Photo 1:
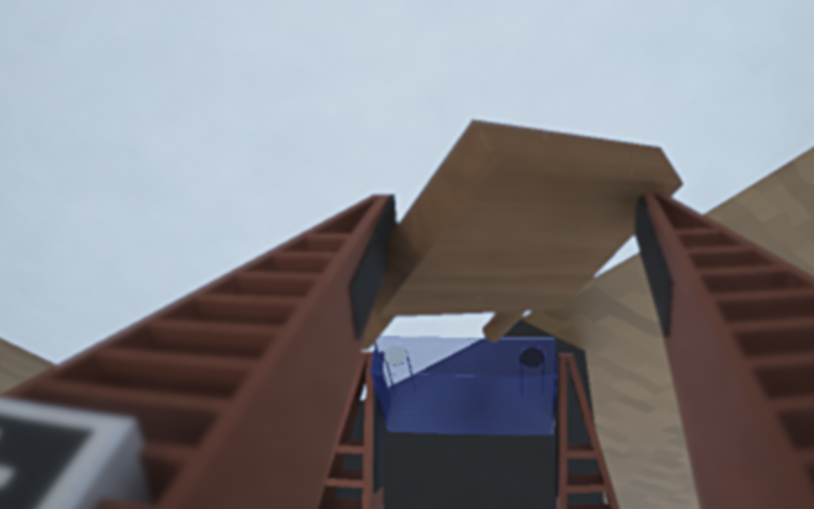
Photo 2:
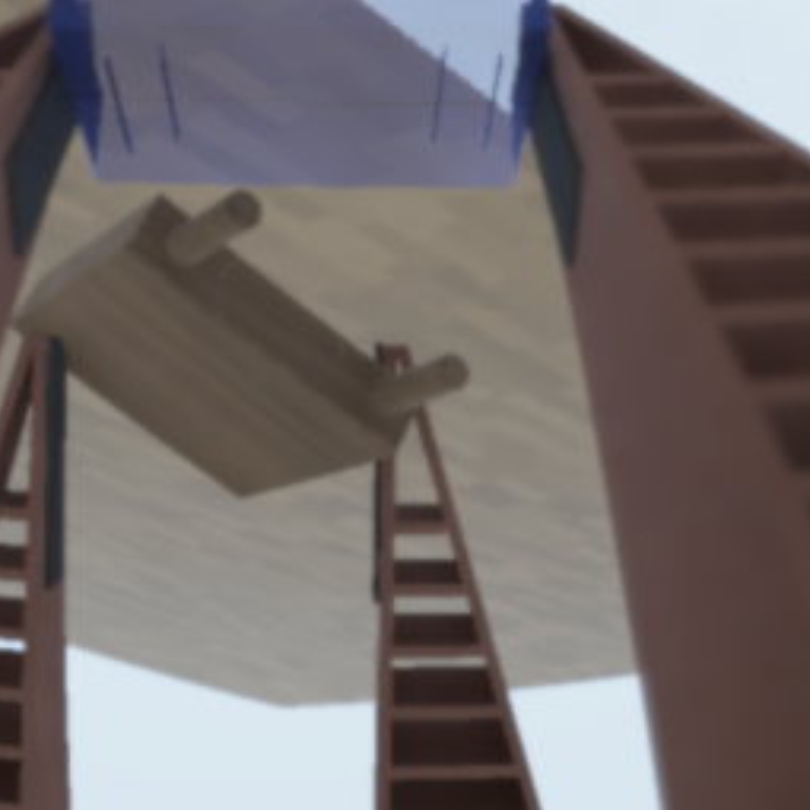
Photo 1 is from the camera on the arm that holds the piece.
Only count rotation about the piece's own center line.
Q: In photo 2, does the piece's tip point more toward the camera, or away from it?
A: Toward
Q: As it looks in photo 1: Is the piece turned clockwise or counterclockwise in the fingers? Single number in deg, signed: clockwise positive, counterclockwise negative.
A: -27.1
